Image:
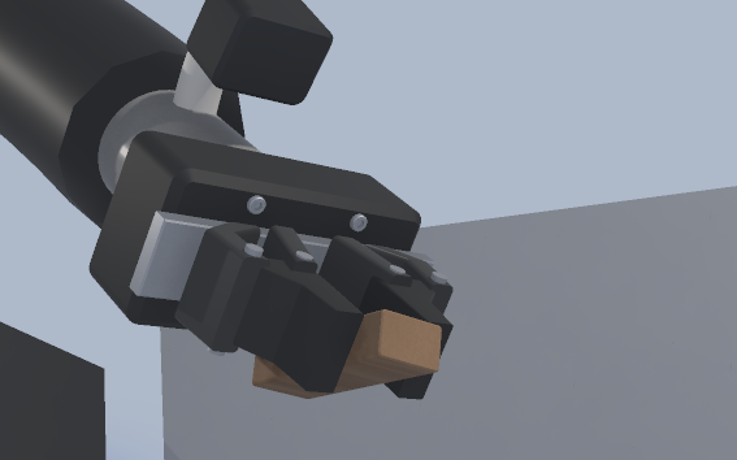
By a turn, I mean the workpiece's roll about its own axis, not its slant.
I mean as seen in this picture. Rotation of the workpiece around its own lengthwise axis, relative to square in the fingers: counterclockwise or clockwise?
Clockwise
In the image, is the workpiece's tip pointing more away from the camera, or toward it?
Toward
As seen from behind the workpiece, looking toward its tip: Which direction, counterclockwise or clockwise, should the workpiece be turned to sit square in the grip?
Clockwise
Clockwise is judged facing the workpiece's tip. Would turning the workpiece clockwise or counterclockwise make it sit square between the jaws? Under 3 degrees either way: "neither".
Counterclockwise
